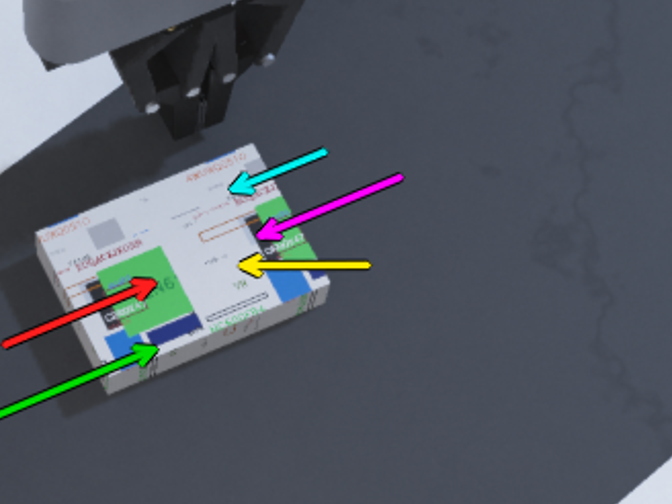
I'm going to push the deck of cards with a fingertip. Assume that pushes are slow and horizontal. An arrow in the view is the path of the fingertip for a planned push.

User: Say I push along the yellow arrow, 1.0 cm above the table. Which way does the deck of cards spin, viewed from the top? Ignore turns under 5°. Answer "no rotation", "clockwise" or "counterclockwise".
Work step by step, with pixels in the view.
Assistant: The push goes from (367, 265) to (242, 265).
In the view, it goes mostly left.
The center of mass is at (180, 267).
The push's line passes through the center of mass.
Pushing left, through the center of mass, slides it with almost no turn.
Answer: no rotation
